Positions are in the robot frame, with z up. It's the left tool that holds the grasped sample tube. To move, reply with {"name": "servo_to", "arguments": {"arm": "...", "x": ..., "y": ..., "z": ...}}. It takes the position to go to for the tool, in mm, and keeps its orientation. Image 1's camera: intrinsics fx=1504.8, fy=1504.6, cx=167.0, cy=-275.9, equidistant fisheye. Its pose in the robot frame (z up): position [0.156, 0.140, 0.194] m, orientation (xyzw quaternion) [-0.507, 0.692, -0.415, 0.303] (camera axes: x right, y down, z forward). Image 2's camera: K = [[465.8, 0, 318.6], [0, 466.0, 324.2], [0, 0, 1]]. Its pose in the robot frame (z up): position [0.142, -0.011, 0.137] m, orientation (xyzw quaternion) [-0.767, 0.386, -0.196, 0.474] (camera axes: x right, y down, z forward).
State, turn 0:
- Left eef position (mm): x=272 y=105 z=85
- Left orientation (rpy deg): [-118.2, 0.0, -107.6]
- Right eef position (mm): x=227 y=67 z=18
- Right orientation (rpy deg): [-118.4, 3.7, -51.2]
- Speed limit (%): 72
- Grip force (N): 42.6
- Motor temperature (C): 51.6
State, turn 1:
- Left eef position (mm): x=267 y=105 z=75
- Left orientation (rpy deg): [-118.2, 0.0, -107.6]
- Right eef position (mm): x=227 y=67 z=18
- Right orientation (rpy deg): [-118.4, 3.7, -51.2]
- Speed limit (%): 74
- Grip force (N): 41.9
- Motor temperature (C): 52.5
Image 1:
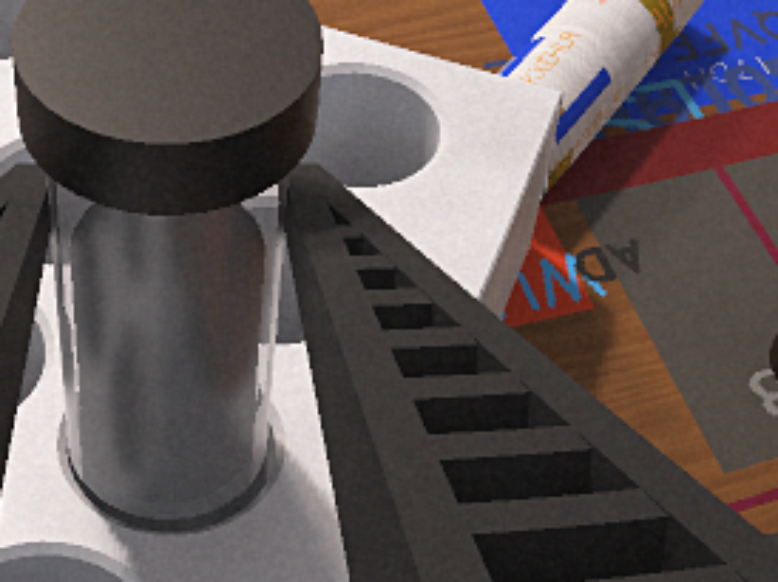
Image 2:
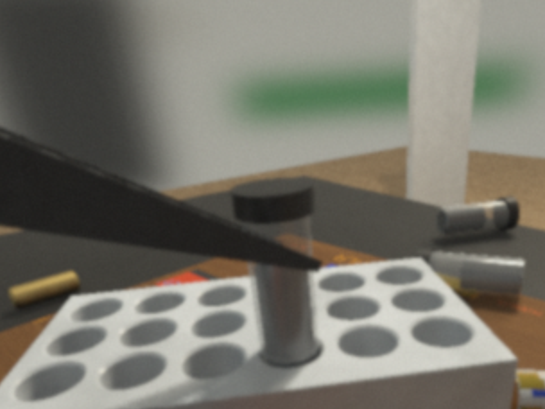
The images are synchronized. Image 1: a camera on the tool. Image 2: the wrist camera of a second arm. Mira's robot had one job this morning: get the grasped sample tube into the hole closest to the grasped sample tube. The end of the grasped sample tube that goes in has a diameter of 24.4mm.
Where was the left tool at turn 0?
x=272 y=105 z=85
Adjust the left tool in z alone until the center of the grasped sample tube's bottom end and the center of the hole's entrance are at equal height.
{"name": "servo_to", "arguments": {"arm": "left", "x": 267, "y": 105, "z": 75}}
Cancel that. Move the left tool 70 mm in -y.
{"name": "servo_to", "arguments": {"arm": "left", "x": 267, "y": 35, "z": 75}}
